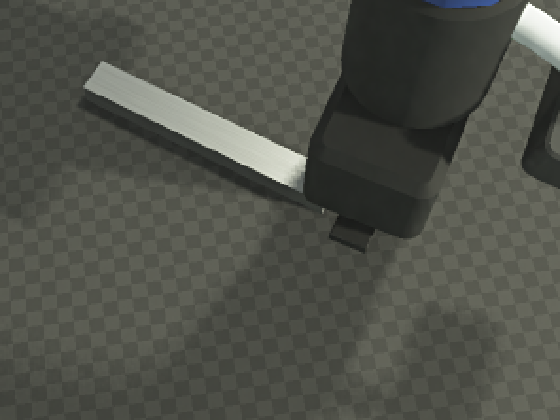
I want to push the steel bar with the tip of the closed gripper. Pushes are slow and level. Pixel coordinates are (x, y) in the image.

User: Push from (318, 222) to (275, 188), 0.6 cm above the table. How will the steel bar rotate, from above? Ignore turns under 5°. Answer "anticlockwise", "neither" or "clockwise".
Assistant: neither
